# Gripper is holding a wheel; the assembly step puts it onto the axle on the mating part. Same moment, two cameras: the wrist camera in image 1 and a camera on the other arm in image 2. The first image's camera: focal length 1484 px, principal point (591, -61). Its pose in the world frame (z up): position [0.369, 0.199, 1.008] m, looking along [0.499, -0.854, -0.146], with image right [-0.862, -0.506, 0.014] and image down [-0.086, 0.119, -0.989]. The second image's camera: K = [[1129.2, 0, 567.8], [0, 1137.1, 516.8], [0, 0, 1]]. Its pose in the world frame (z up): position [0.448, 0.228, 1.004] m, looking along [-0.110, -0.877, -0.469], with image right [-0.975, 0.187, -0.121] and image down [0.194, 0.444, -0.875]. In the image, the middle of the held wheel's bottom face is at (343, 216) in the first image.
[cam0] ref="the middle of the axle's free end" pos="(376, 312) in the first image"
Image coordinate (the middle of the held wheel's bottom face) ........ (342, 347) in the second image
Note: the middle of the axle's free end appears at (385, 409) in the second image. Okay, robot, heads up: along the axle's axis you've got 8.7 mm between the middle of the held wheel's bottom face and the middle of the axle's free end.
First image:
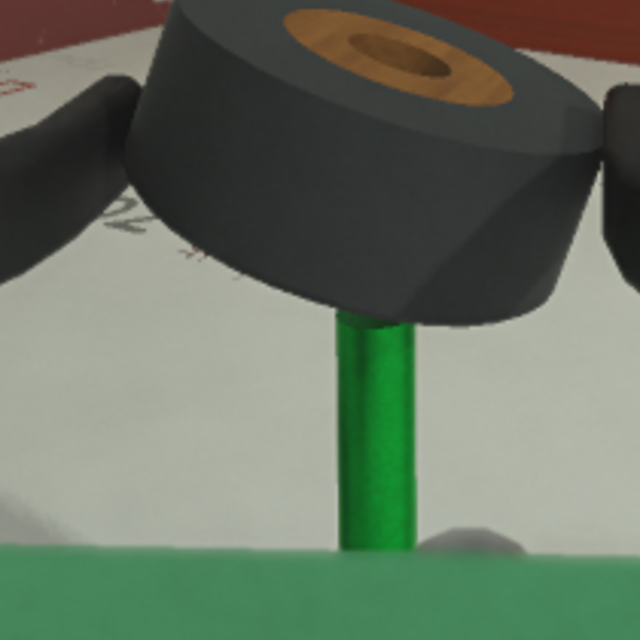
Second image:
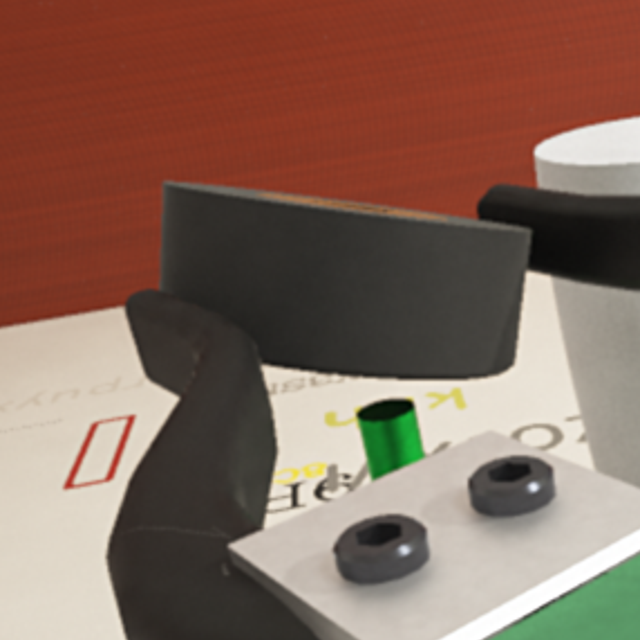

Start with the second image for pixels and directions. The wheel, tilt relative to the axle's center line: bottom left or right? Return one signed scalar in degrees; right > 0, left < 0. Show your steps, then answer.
Bottom at (342, 347)
10 mm back along its center line: (348, 261)
If it were straight, that would be at (323, 264)
The difference has a component of 25.5 px right
At about 8.81 px/mm, that's 25.5 / 8.81 = 2.9 mm
Its tail end leans asin(2.9 / 10) = 17° that way, so its bottom points left
Final answer: -17
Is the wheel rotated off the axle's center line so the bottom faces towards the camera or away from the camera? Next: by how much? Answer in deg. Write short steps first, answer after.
If it were straight, the wheel would be seen about 72° from end-on
It's seen about 82° from end-on
Its tail end leans 82 - 72 = 10° away from the camera, so its bottom points towards the camera
Final answer: Towards, 10°
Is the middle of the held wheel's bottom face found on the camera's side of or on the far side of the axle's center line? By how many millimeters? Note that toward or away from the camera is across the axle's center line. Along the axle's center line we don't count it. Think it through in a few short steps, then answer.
The second image: bottom at (342, 347), axle at (385, 409)
The first image: bottom at (343, 216), axle at (376, 312)
Let g be the gap along the axis, d the offset away from the second image's camera, and s the offset to the right in the second image
s ≈ -3.5 mm
In the second image it looks 8.1 mm out along the axis: 0.93 g + 0.36 d = 8.1
In the first image it looks -2.9 mm across the axis (right is positive): 0.59 d + 0.81 s = -2.9
Solving: g = 8.8 mm, d = -0.1 mm
Final answer: Camera's side, 0.1 mm
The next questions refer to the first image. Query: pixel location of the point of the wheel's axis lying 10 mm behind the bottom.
(378, 117)
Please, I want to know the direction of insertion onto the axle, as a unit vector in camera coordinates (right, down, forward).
[-0.01, 0.99, 0.15]
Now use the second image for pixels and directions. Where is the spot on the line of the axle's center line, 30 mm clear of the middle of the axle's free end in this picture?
(331, 157)
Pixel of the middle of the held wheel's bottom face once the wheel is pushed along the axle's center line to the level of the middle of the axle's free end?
(357, 415)
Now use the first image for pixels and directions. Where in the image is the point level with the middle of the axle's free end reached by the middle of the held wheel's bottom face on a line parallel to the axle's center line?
(344, 306)
